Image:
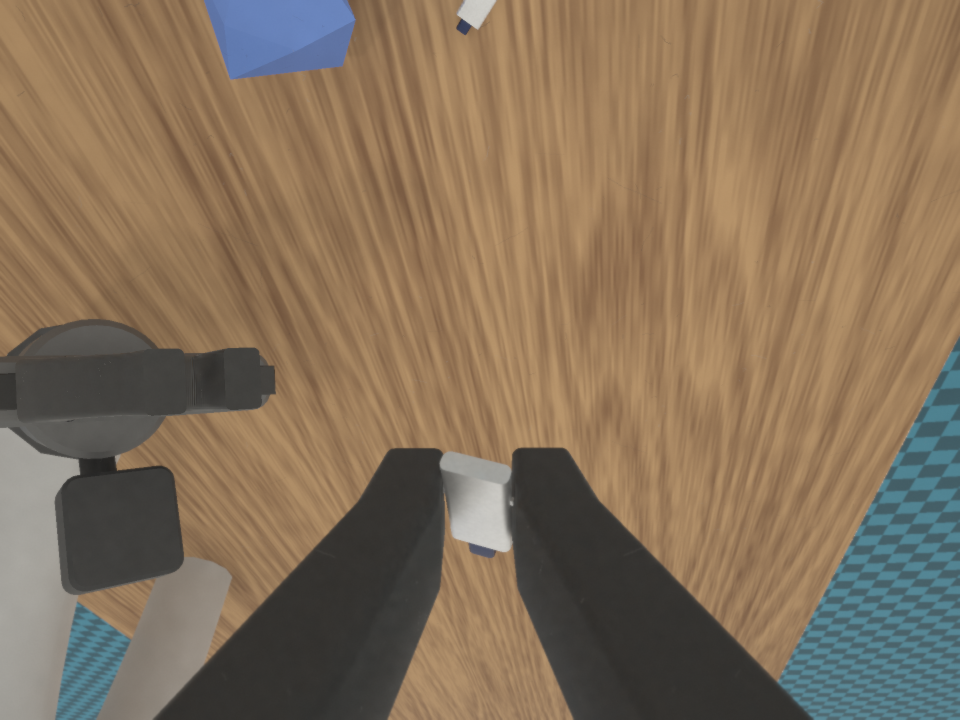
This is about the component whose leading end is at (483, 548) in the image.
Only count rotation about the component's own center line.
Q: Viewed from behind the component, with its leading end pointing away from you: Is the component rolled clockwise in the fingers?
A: yes
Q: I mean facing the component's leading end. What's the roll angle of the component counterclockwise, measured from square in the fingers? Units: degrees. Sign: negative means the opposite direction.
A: 18
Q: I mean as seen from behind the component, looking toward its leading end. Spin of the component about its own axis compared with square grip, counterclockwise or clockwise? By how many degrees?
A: clockwise, 18°
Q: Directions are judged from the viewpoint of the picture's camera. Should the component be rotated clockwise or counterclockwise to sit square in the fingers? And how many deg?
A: counterclockwise, 18°
